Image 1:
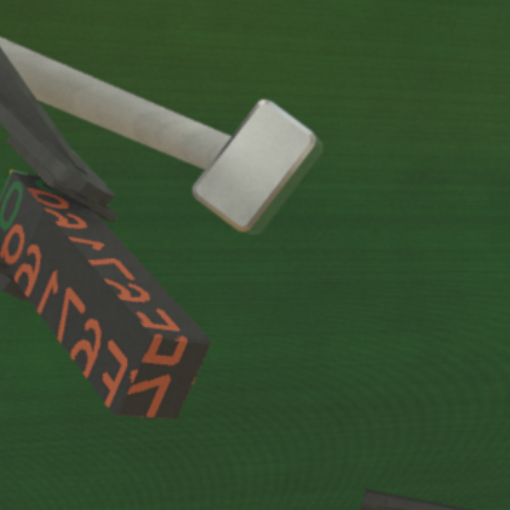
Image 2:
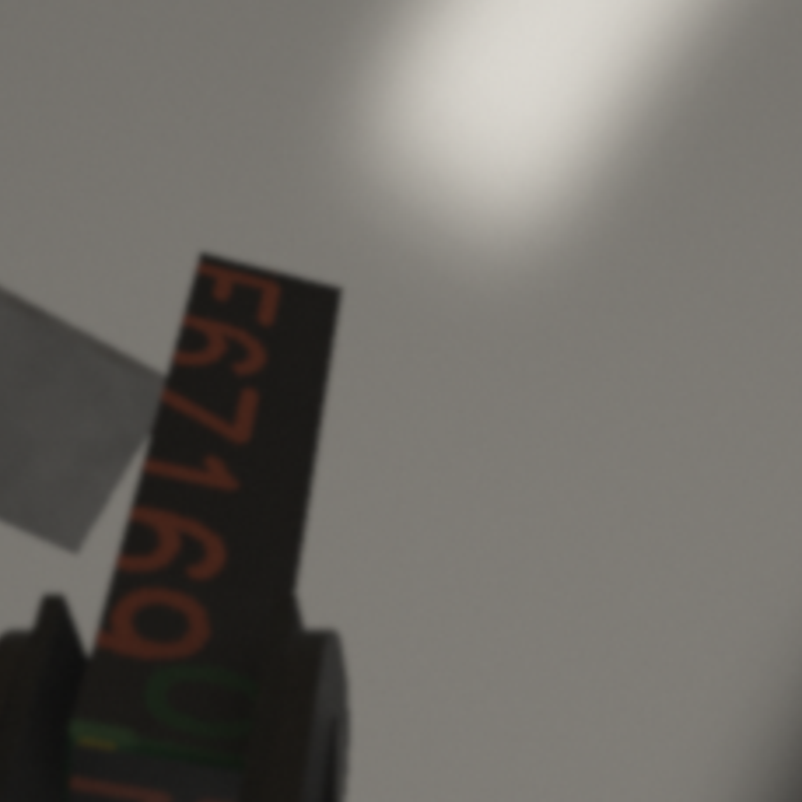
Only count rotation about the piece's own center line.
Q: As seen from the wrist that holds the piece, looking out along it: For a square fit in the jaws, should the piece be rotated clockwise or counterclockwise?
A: counterclockwise

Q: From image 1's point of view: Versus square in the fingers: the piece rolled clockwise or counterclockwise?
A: counterclockwise
